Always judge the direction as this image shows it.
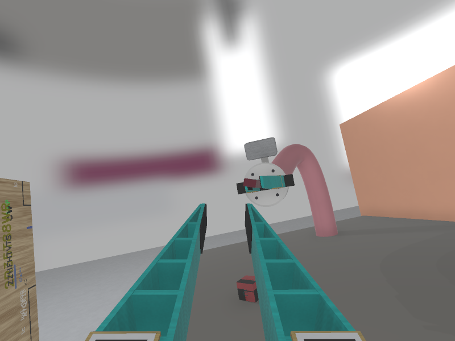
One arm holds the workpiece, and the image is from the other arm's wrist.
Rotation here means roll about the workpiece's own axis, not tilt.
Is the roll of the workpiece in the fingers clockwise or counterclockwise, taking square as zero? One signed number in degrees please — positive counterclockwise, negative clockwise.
-18

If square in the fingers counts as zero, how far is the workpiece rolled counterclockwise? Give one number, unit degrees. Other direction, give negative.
-18
